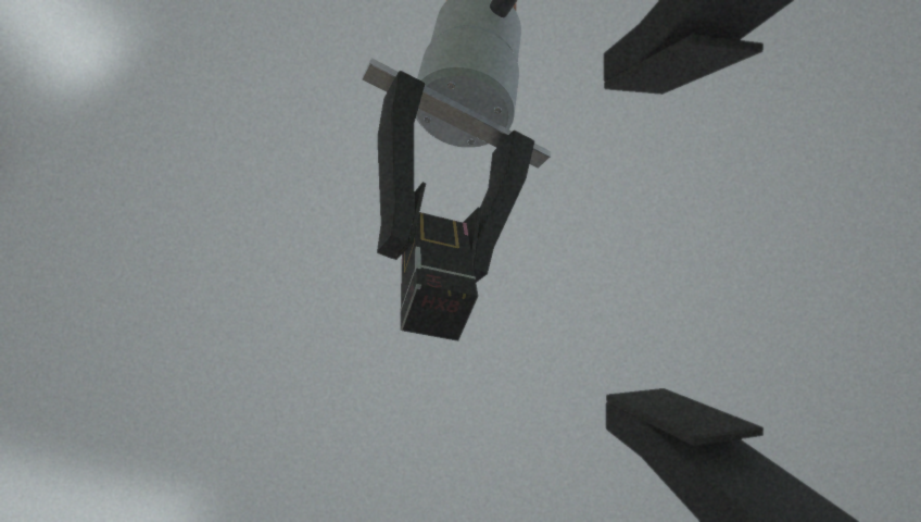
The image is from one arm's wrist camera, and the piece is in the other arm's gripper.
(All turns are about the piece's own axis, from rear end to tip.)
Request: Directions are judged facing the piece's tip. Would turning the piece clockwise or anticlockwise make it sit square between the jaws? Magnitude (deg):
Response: 11 degrees clockwise
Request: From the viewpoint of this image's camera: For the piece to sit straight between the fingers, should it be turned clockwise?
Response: Yes
